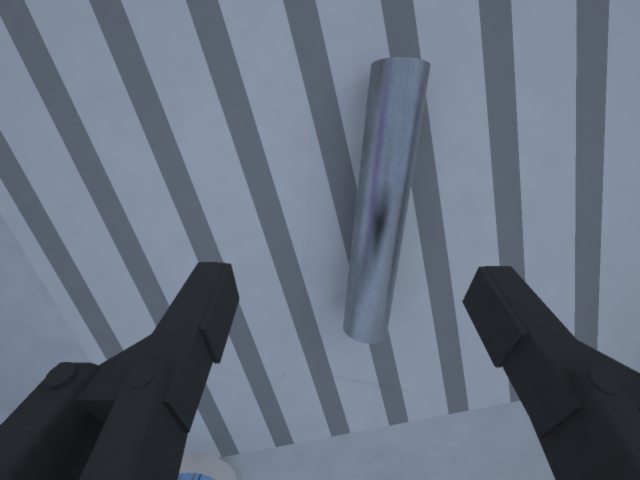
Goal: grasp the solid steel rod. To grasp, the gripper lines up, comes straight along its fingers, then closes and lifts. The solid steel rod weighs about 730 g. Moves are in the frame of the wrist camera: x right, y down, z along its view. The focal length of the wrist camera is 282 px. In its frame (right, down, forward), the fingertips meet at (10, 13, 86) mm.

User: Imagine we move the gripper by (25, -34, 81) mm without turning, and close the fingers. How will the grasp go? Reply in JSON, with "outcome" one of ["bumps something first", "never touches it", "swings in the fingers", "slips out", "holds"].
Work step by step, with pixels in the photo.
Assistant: Open fingertips: (318, 203) and (438, 205)
Their height above the table: 5 mm
Way in: clear.
The fingers overlap it by 27 mm from their tips.
Width at the pads: 28 mm
Once gripped, the pads press on it head-on.
Weight: about 730 g
Center of mass: (379, 216)
The pads can hold that.
Answer: {"outcome": "holds"}

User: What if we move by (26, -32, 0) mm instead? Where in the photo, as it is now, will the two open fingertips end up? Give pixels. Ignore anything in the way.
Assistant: (322, 176) and (555, 179)
